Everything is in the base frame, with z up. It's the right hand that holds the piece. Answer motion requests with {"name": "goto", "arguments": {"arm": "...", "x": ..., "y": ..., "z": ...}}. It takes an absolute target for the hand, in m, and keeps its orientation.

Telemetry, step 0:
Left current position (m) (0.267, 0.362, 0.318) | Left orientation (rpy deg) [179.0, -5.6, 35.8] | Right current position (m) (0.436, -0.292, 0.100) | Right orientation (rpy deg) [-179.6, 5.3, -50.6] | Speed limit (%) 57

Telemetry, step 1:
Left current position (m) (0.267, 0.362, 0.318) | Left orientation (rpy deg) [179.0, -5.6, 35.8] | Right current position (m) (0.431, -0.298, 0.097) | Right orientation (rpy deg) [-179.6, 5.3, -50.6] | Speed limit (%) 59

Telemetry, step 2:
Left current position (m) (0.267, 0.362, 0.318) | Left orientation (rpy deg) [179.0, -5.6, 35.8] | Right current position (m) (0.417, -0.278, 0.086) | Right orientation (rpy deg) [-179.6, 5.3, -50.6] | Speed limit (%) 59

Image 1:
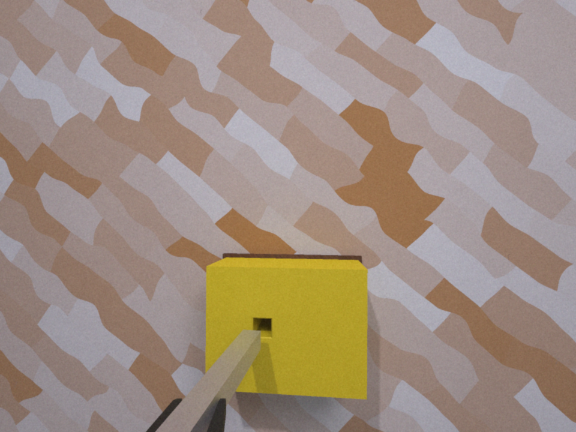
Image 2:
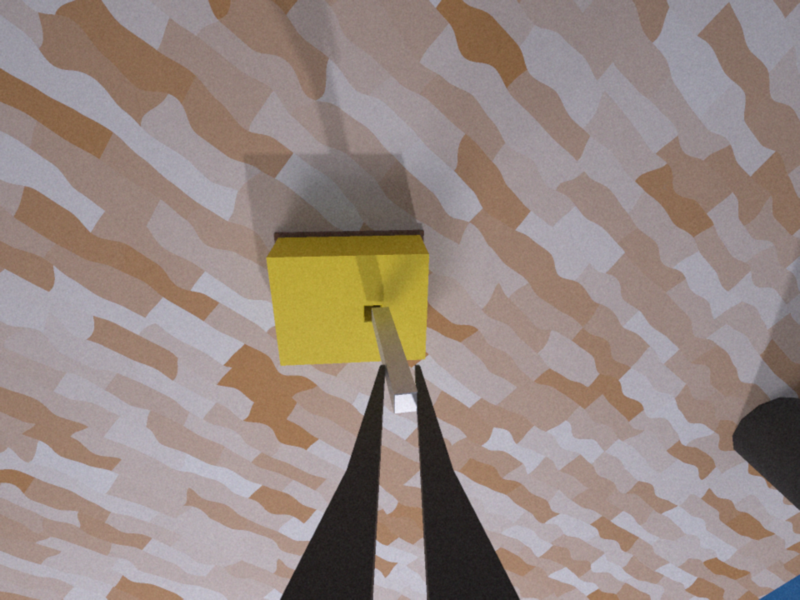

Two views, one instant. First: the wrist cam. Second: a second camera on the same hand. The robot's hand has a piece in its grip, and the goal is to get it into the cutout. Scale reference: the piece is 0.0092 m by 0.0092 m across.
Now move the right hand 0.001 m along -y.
{"name": "goto", "arguments": {"arm": "right", "x": 0.417, "y": -0.279, "z": 0.086}}
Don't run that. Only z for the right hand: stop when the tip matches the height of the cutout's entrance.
{"name": "goto", "arguments": {"arm": "right", "x": 0.417, "y": -0.278, "z": 0.078}}
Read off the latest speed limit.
59%
